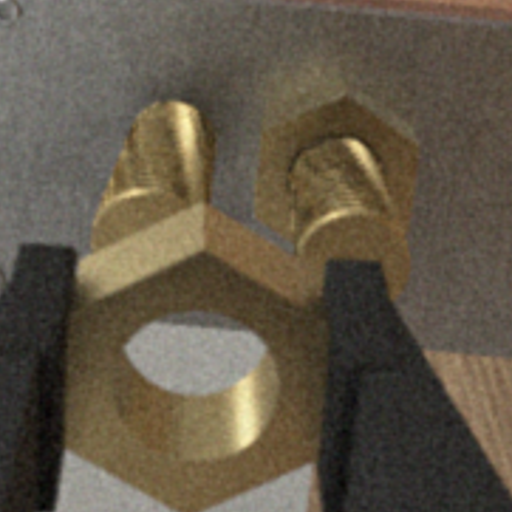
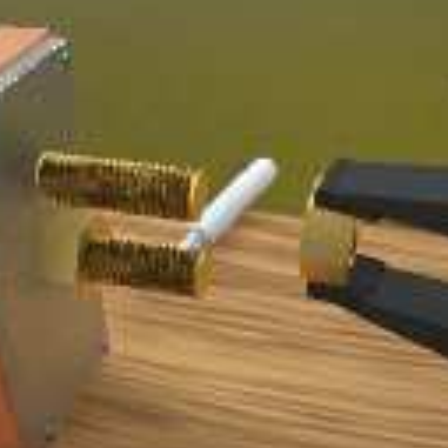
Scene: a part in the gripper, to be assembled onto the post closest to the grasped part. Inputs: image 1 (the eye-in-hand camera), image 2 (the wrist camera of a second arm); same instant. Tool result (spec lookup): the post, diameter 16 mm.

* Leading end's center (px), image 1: [195, 327]
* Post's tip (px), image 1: [147, 244]
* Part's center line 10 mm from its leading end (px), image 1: [195, 370]
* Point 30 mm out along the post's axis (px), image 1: [123, 339]
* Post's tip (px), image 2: [199, 197]
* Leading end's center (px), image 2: [309, 228]
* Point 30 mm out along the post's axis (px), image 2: [302, 209]
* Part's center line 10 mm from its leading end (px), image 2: [343, 234]
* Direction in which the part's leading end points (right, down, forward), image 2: [-0.95, -0.15, 0.27]
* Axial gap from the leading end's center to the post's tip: 3.15 cm
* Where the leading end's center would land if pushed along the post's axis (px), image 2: [204, 215]
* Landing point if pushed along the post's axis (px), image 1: [207, 229]
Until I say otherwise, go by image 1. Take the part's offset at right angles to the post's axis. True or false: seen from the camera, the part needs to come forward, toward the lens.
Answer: False
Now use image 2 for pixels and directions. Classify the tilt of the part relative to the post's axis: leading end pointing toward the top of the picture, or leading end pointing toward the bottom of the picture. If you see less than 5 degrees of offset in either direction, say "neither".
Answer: neither
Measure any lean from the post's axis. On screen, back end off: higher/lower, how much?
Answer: Lower, 3°
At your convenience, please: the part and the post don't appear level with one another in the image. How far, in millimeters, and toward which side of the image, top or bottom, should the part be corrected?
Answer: Toward the top, 5.0 mm
